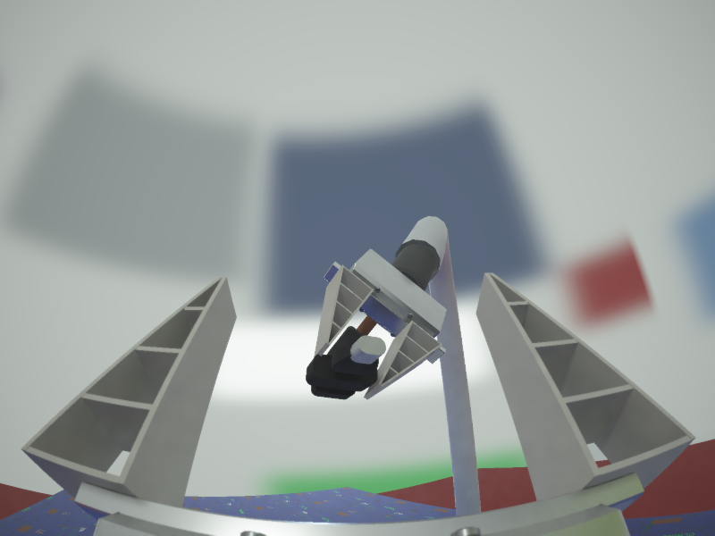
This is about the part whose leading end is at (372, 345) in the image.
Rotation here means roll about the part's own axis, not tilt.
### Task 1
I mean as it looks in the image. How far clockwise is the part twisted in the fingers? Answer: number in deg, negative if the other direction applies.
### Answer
-32

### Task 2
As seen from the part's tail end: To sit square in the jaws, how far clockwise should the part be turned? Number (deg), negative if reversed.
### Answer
-32
